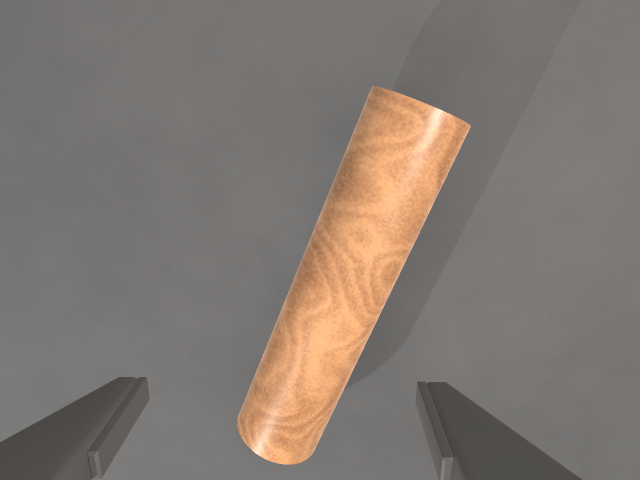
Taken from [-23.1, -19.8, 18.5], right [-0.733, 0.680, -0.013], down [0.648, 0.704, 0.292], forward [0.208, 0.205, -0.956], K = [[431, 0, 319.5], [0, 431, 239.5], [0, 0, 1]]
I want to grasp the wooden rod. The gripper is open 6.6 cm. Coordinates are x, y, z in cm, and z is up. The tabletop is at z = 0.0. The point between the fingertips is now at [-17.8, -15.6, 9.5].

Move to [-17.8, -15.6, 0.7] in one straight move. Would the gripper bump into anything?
Yes.

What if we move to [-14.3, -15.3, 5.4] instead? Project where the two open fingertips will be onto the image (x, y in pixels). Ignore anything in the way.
[136, 377] and [322, 380]

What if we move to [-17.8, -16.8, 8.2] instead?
[132, 329] and [377, 333]

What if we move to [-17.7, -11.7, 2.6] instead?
[284, 346] and [442, 348]

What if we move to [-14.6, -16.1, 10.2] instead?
[36, 469] and [308, 474]
